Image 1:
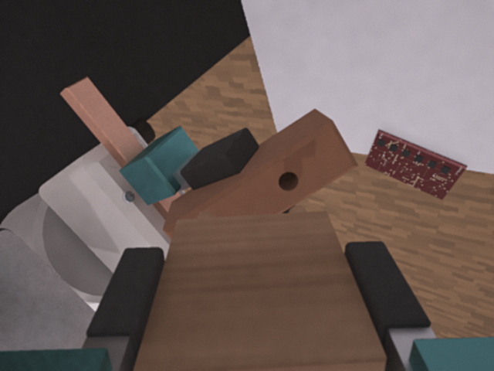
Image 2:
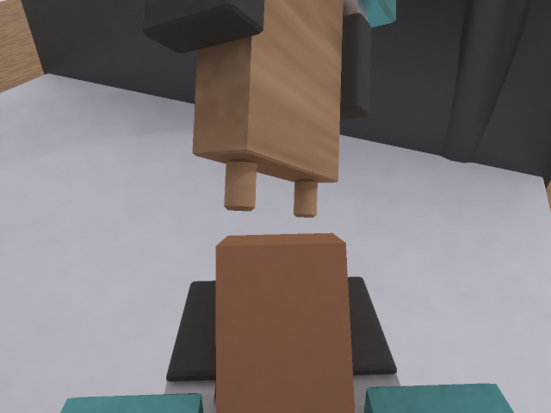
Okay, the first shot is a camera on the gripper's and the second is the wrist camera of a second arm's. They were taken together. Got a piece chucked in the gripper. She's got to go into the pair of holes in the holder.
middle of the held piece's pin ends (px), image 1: [251, 214]
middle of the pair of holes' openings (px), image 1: [251, 204]
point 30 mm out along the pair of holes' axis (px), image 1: [261, 255]
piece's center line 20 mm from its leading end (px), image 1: [254, 257]
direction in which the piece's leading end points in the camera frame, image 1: [-0.02, -0.44, 0.90]
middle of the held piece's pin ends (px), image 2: [276, 214]
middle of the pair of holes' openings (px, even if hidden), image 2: [275, 245]
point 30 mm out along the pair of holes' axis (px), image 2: [272, 101]
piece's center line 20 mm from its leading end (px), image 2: [280, 114]
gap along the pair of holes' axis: 6.1 mm
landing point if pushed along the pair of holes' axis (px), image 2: [277, 245]
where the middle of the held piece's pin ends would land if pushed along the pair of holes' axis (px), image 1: [250, 206]

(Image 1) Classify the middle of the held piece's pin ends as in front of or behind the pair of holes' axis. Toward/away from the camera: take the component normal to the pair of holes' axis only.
behind

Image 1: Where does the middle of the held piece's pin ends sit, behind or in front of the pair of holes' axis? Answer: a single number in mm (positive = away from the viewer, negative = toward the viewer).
0.6

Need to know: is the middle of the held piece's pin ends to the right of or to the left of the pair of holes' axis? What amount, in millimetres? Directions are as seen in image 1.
0.5 mm left

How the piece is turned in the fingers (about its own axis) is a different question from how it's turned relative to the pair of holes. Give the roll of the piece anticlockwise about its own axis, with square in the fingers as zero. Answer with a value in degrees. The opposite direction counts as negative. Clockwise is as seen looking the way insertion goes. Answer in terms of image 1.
2.4

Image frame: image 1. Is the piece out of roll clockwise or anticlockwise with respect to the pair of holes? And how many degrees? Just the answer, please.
29.4° clockwise

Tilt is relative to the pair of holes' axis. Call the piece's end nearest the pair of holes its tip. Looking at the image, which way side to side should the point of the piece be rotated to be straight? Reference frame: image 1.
Left

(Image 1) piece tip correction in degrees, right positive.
-3.6

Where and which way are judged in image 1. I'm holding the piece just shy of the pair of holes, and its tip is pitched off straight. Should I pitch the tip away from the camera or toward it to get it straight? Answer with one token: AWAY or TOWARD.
AWAY

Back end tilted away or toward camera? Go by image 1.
away

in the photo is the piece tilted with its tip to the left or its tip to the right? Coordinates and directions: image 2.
left
